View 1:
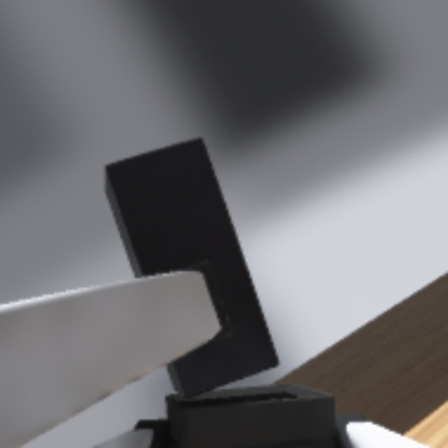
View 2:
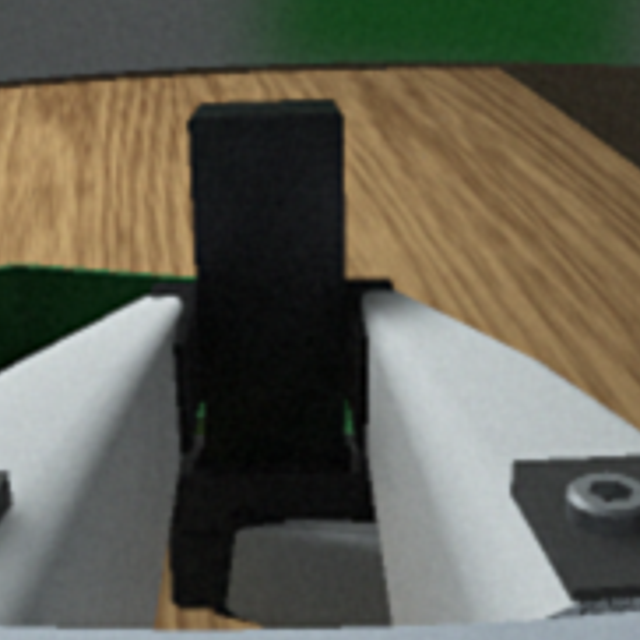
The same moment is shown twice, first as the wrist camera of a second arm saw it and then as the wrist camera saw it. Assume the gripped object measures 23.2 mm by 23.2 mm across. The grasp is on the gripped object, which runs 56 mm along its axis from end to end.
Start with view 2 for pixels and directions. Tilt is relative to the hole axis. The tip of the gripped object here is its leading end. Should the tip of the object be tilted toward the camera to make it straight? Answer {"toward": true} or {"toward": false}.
{"toward": true}

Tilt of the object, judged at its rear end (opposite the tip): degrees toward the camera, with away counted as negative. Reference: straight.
14.7°

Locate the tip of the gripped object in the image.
[276, 434]

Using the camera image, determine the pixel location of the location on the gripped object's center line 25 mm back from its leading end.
[272, 297]

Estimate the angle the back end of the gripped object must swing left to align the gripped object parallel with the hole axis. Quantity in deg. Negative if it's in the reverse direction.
-0.9

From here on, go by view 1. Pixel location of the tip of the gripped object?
[224, 379]

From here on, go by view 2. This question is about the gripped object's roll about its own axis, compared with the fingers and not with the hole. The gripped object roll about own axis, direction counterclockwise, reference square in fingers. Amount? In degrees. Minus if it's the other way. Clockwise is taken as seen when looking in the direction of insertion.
0.0

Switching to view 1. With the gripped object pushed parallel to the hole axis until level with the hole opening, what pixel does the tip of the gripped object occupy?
[225, 396]

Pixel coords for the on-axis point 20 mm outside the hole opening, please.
[237, 313]

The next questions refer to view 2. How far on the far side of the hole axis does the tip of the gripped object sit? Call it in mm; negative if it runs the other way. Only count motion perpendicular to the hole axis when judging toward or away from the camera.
-4.5

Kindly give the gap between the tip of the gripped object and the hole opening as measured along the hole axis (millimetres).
4.1

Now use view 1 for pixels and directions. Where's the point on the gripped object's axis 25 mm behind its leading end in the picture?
[191, 282]

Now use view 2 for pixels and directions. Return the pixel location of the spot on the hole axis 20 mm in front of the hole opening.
[274, 341]

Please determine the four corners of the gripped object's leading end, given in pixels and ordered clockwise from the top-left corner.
[216, 410], [336, 407], [343, 461], [208, 464]

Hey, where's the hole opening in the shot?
[275, 452]

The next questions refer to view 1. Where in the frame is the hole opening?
[243, 394]

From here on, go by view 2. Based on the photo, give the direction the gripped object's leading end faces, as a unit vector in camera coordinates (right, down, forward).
[0.04, 0.94, 0.34]

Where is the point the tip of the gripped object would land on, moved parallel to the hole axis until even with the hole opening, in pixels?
[276, 457]

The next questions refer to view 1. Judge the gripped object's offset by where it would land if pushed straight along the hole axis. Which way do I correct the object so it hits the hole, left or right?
right

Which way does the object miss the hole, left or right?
left
